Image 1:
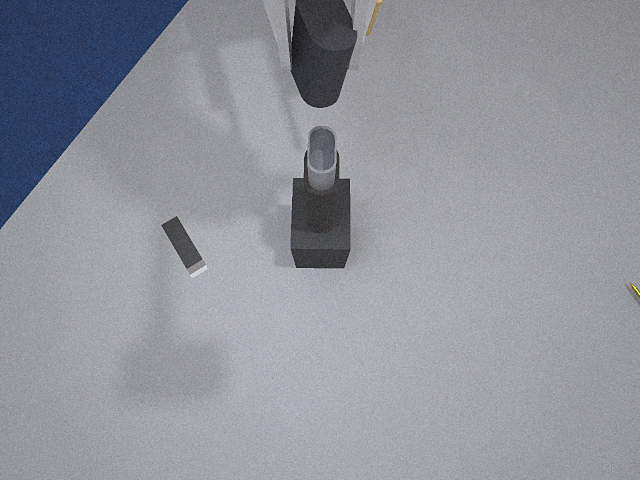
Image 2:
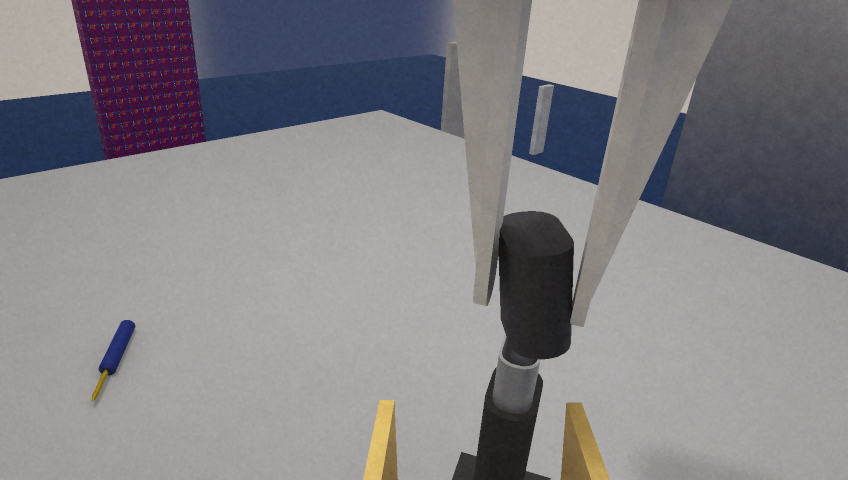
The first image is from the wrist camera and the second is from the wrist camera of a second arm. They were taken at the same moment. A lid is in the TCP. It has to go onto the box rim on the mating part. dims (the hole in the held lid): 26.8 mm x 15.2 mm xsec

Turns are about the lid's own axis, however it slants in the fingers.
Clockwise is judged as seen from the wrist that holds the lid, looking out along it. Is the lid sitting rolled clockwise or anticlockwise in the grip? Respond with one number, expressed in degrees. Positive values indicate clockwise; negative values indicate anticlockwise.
-20.7

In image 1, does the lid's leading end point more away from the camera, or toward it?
away

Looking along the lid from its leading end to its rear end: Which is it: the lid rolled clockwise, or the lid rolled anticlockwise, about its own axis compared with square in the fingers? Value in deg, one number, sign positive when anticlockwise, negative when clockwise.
-20.7
